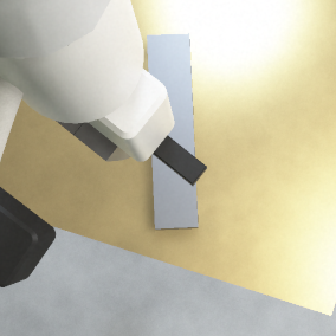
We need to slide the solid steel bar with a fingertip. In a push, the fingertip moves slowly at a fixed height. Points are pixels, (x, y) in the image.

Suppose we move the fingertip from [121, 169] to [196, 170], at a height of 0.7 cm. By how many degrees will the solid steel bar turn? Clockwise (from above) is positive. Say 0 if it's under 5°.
-30
